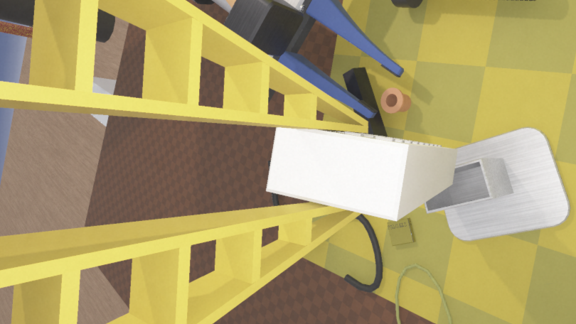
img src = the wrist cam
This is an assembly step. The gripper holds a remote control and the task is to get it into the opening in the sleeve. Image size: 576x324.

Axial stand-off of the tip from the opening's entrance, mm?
17 mm
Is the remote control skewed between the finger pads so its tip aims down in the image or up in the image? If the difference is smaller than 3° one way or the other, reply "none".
none
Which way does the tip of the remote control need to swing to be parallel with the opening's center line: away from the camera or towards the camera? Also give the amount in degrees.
Towards, 16°
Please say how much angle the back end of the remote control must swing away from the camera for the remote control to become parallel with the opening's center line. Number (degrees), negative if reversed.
16
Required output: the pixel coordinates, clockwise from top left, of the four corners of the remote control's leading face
(393, 140), (455, 150), (451, 182), (388, 170)
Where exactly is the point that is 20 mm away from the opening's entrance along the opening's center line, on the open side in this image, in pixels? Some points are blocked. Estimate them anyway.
(437, 189)
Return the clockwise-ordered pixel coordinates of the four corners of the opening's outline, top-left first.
(419, 178), (479, 161), (489, 196), (428, 210)
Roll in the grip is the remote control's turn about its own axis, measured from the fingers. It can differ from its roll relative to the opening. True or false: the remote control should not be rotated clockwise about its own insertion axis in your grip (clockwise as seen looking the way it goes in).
True
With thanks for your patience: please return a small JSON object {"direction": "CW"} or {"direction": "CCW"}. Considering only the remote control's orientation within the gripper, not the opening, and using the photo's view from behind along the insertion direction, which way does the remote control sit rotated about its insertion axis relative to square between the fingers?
{"direction": "CW"}
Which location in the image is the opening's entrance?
(452, 187)
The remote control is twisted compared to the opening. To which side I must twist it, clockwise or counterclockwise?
Counterclockwise
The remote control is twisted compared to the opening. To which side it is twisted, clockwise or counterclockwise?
Clockwise
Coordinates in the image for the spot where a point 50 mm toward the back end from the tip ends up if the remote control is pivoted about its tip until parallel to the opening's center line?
(370, 161)
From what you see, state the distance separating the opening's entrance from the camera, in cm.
23.7 cm
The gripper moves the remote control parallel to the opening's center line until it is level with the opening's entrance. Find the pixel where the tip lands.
(434, 160)
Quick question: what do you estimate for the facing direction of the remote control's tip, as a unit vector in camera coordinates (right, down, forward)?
[0.32, 0.06, 0.95]
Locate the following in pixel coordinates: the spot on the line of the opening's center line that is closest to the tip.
(440, 189)
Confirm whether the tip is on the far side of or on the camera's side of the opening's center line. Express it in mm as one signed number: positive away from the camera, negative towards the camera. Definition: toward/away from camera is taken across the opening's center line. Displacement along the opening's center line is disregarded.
10
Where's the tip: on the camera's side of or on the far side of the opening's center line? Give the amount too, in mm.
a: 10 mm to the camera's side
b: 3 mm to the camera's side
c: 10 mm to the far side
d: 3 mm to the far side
c
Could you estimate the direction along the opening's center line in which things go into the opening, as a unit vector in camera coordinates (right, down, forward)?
[0.58, 0.06, 0.82]
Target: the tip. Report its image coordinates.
(421, 160)
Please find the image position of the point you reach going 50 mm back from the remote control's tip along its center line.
(400, 162)
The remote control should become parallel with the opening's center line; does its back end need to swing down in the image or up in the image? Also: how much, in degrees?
Up, 2°
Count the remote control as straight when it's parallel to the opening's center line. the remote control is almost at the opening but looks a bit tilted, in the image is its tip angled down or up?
its tip is angled up.
